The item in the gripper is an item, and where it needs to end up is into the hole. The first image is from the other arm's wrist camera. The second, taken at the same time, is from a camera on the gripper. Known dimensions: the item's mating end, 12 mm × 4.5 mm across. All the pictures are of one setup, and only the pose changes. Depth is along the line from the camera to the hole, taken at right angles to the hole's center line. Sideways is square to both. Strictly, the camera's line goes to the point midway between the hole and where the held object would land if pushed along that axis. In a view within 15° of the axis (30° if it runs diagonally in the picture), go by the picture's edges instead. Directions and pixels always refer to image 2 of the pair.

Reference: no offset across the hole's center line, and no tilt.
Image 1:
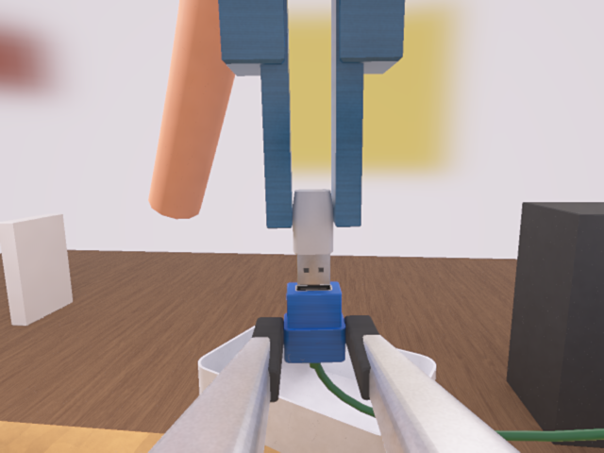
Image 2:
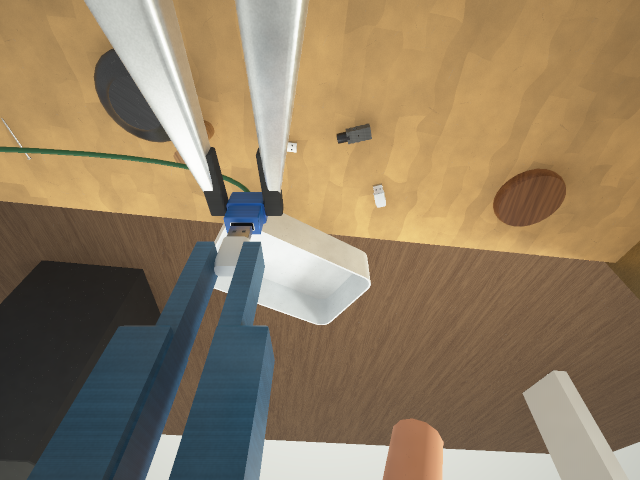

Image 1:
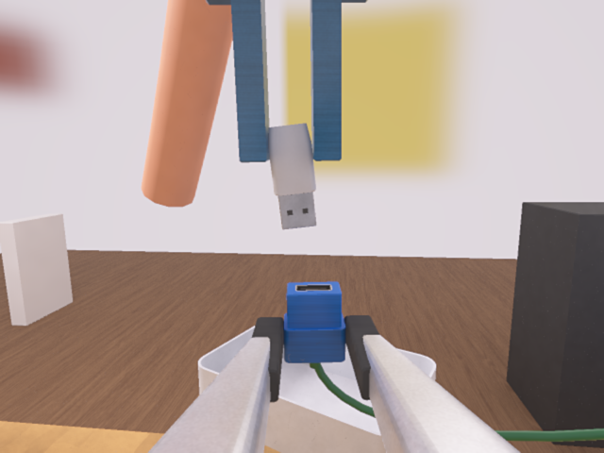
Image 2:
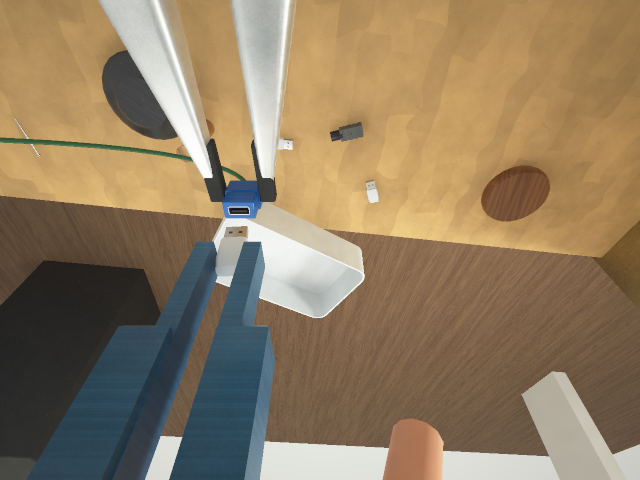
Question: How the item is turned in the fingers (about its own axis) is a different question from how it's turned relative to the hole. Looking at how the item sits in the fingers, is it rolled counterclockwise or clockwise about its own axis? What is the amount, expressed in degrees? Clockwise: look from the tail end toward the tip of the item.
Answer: 0°
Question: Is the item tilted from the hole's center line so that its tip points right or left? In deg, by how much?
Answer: 5° left
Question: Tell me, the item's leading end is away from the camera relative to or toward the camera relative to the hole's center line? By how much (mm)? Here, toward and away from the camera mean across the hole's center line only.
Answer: 5 mm toward

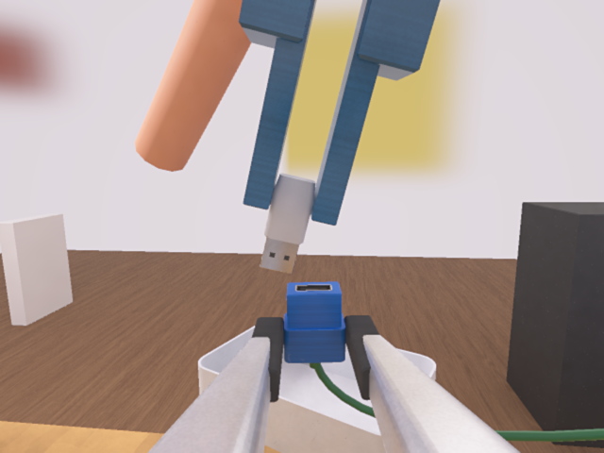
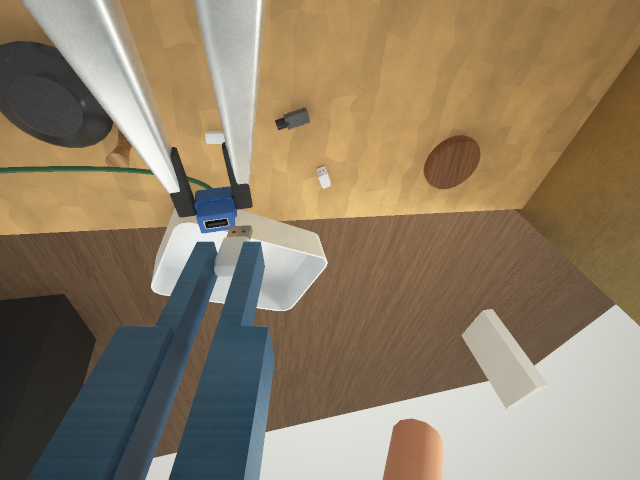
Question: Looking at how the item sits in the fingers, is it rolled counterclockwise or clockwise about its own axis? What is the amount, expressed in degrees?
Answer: 2° counterclockwise
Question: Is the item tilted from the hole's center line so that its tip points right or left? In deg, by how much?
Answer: 15° right

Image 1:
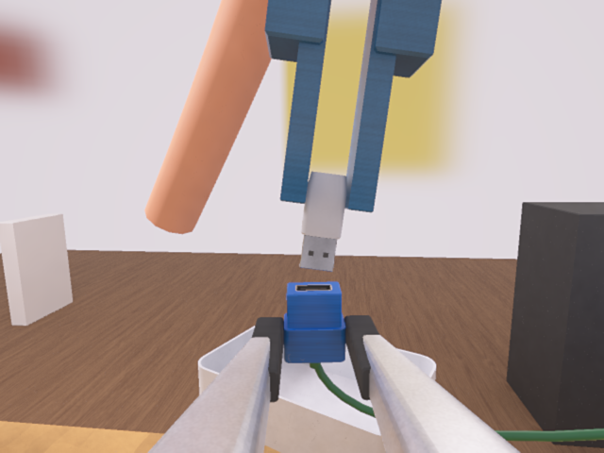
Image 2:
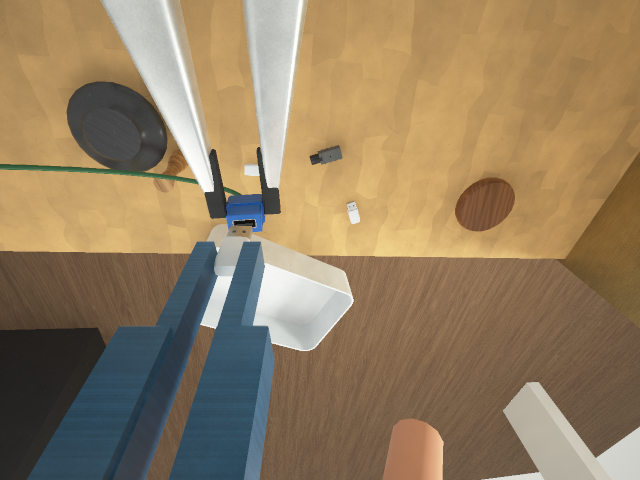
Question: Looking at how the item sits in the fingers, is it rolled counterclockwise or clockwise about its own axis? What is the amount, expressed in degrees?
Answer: 1° clockwise
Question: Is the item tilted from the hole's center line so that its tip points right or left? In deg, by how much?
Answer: 6° right
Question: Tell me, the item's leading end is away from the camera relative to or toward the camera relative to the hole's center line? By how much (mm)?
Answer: 1 mm toward

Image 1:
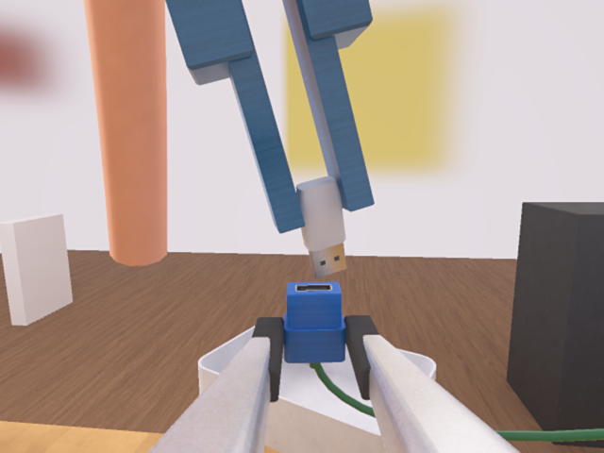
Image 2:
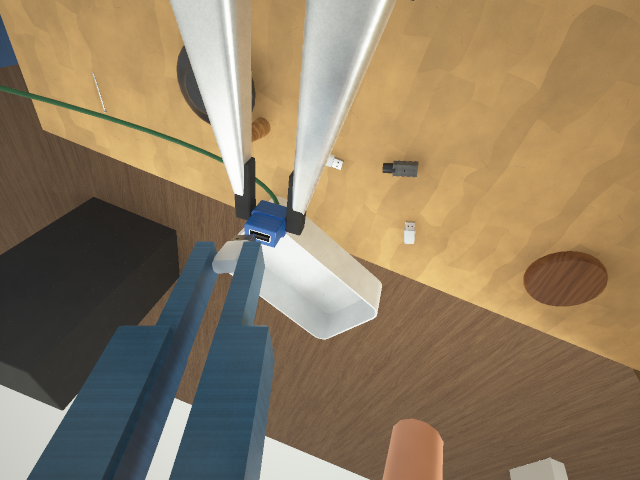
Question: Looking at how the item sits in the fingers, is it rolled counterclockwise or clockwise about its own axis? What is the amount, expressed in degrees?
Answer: 5° counterclockwise
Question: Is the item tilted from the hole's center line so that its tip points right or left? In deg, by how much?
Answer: 1° left
